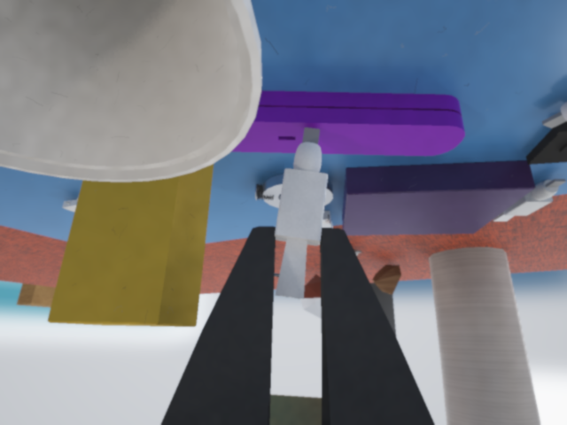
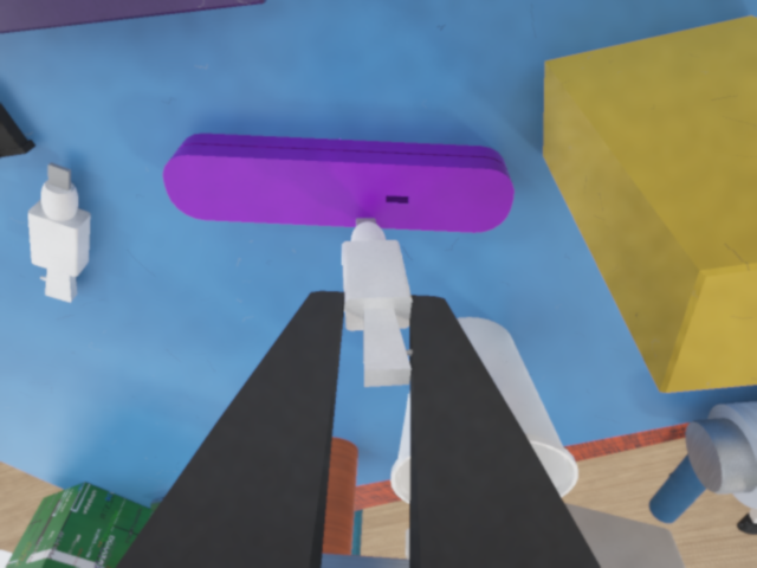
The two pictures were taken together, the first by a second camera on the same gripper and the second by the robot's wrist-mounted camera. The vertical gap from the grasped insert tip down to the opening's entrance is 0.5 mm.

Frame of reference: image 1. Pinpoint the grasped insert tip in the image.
[312, 129]
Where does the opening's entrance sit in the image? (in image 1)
[287, 138]
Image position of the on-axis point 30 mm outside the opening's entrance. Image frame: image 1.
[285, 214]
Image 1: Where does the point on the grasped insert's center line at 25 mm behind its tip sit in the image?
[303, 196]
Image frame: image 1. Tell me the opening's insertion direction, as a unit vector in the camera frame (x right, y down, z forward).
[0.02, -0.94, 0.35]
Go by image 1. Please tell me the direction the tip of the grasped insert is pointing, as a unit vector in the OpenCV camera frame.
[0.14, -0.95, 0.26]
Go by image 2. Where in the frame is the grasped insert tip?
[365, 220]
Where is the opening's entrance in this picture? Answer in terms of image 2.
[397, 200]
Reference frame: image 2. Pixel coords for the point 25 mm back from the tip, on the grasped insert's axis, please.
[372, 272]
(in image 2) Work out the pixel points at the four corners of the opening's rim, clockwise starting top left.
[386, 195], [408, 197], [408, 204], [386, 203]
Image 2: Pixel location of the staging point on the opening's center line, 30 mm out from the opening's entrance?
[397, 271]
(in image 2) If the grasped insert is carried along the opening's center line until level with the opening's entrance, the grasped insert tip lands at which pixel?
[365, 219]
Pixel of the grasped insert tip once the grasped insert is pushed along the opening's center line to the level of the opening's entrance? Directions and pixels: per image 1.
[312, 128]
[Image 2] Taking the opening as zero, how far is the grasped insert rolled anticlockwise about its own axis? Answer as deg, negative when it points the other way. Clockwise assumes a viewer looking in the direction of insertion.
0
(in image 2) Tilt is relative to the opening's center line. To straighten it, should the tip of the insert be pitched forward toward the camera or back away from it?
The tip should be pitched forward toward the camera.
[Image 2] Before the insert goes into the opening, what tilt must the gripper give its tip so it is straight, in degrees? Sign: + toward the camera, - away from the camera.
+5°
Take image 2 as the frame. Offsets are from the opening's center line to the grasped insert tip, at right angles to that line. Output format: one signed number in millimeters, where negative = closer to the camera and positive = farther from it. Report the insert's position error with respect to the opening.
7
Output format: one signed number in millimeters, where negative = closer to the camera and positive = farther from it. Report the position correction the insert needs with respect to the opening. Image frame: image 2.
-7
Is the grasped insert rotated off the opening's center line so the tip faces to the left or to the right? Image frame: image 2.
Left
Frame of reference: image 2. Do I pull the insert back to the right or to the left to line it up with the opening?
right
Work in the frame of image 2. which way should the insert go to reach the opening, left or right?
right
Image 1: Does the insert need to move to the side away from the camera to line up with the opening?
Yes
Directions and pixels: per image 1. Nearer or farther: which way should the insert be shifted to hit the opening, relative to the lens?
Farther
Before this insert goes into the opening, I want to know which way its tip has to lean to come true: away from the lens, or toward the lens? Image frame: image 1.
Away from the lens
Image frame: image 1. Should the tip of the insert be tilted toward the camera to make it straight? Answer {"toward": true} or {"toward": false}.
{"toward": false}
